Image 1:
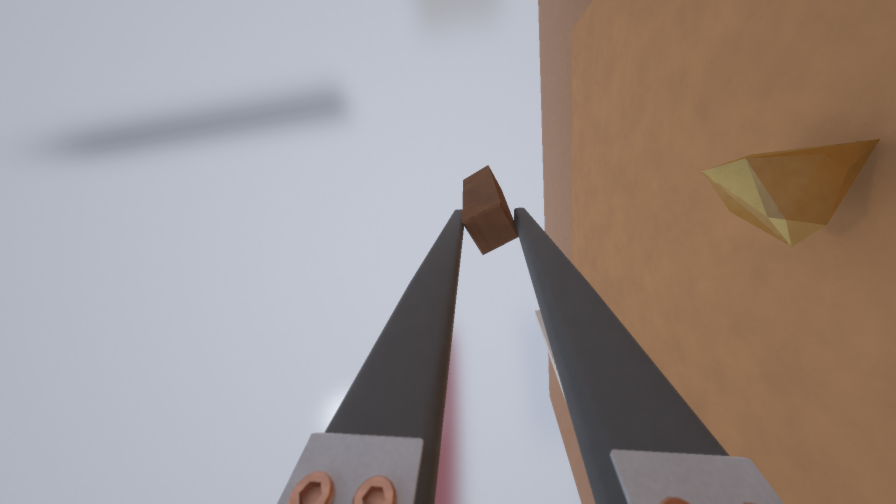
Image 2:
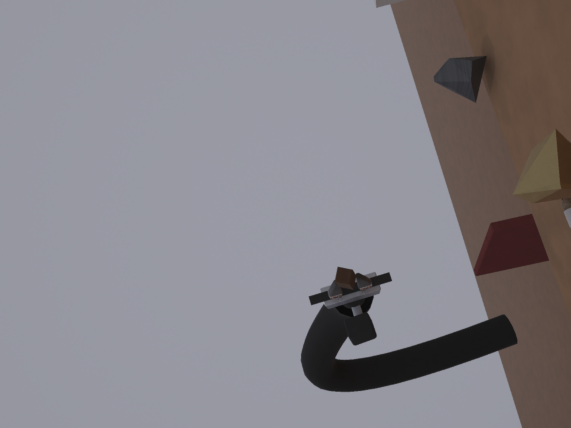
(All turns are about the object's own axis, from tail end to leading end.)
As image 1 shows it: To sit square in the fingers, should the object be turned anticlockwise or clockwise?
Clockwise
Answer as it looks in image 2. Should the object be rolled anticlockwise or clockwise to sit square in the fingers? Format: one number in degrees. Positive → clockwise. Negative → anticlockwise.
-28
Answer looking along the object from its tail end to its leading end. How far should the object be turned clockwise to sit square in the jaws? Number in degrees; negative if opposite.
28
